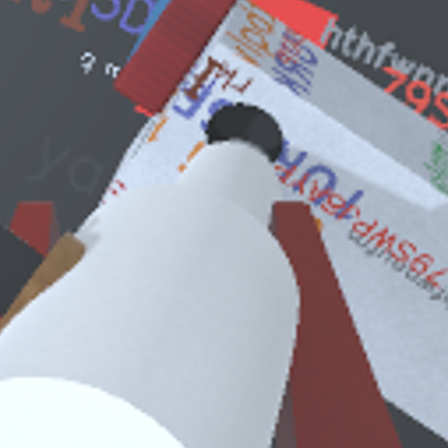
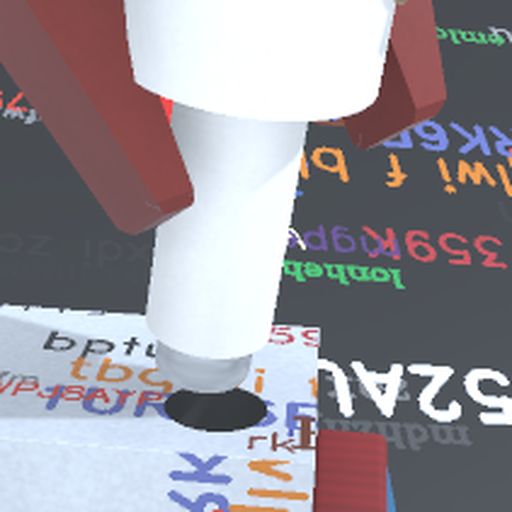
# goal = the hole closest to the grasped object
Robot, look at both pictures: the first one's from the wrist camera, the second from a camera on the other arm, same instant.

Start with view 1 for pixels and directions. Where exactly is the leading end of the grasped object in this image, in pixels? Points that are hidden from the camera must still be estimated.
(239,174)

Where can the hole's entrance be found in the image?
(244,138)

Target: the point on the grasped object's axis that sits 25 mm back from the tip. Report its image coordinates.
(197,260)

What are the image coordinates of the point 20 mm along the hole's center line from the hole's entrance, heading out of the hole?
(214,226)

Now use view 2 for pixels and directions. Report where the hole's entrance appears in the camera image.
(215,407)

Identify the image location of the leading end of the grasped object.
(201,366)

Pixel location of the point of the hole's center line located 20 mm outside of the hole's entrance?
(224,221)

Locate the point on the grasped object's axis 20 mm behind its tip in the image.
(227,194)

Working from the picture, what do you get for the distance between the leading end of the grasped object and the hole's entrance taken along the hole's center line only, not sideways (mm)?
2.9

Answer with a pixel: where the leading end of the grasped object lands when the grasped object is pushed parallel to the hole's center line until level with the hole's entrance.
(200,391)

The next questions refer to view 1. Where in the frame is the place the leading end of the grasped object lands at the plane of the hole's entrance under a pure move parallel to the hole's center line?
(242,162)

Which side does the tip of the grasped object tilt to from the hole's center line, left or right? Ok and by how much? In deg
3° right

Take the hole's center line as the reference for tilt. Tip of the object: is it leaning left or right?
Right.

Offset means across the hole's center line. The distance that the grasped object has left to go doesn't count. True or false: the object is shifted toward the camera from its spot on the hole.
False

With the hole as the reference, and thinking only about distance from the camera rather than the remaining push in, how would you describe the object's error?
Further from the camera than the target

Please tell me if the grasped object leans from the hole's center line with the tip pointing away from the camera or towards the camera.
away

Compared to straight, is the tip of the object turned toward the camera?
No

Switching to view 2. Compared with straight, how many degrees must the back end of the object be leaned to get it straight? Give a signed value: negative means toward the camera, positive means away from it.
+9°
